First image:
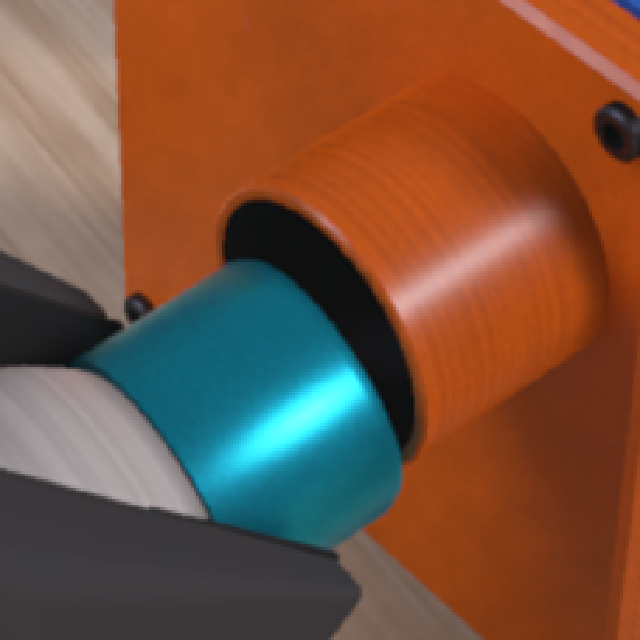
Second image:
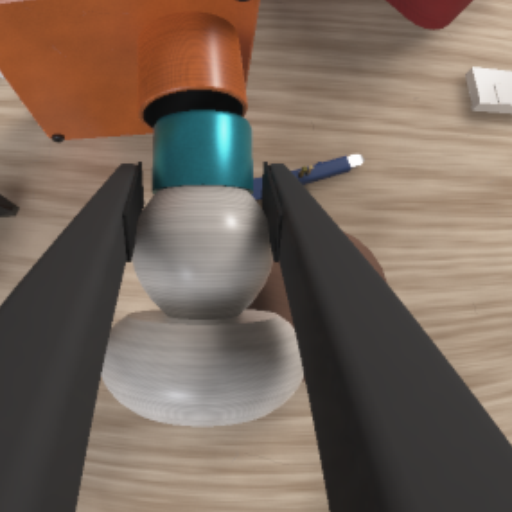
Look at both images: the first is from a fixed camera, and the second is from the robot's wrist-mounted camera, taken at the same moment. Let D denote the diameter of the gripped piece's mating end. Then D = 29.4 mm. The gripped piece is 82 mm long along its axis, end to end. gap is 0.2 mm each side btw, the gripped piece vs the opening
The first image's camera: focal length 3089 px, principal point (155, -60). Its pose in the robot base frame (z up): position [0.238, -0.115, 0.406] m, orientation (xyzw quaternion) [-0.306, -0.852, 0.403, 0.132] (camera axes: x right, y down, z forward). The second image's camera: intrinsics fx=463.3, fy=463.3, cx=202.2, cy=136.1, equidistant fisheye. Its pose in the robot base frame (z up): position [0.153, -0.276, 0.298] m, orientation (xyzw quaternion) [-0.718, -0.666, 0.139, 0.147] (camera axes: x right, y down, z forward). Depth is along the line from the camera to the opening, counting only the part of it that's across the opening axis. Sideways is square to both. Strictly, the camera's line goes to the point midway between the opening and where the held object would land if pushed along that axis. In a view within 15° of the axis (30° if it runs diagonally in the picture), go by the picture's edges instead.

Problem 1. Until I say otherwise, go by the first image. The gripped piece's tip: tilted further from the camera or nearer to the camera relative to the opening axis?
Nearer
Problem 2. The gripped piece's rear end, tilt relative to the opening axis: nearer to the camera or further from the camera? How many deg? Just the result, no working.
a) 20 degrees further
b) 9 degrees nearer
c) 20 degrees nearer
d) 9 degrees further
d
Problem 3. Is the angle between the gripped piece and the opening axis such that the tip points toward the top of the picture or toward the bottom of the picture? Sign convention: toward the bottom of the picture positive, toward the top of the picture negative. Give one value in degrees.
-1
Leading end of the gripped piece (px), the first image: (316, 380)
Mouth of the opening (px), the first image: (316, 330)
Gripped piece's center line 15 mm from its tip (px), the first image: (196, 459)
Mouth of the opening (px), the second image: (193, 114)
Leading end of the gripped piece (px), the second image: (202, 125)
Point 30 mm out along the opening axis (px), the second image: (200, 213)
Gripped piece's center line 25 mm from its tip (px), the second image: (202, 209)
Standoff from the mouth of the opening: 2.2 mm
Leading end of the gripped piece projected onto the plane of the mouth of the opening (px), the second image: (202, 119)
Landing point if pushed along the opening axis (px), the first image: (332, 370)
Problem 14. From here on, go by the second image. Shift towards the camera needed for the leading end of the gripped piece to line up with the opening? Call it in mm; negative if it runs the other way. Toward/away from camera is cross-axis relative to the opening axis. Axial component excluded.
3.7
